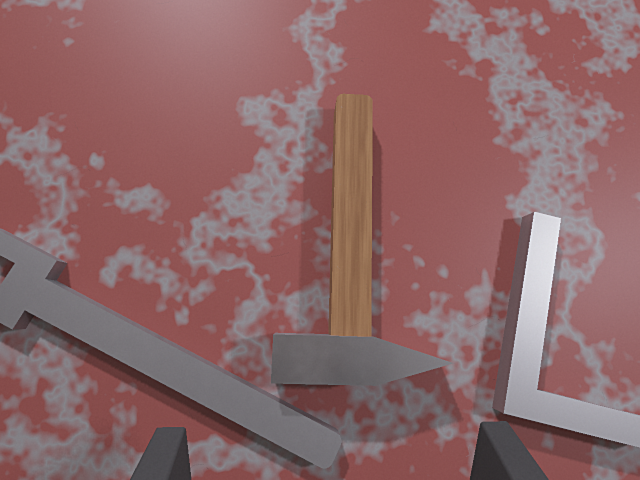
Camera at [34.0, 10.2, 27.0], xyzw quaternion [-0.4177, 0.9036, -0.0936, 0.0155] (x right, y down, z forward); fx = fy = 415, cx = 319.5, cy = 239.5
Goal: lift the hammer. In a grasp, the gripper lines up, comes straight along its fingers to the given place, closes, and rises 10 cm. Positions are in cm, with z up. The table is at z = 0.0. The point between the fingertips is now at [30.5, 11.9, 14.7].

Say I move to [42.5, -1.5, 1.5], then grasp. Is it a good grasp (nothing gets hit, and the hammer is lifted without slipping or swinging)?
No.

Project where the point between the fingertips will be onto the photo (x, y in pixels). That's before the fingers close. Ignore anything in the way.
[352, 102]

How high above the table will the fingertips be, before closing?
1.5 cm

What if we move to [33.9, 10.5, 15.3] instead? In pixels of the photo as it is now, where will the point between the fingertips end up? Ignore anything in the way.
[296, 327]

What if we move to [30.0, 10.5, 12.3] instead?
[370, 416]

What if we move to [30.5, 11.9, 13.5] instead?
[331, 443]

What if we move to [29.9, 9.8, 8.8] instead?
[370, 386]
